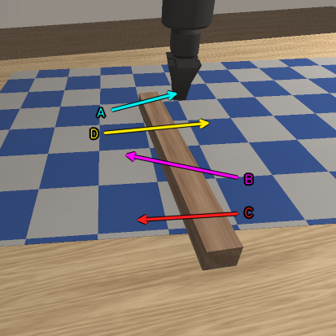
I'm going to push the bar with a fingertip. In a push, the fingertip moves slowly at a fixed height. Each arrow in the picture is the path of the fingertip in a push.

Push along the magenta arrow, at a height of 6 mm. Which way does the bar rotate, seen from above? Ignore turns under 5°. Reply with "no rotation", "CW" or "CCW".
CW

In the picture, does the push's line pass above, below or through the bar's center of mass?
Below it

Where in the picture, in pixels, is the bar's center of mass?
[172, 152]

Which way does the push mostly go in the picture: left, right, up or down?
left

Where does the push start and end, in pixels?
From [237, 177] to [127, 155]
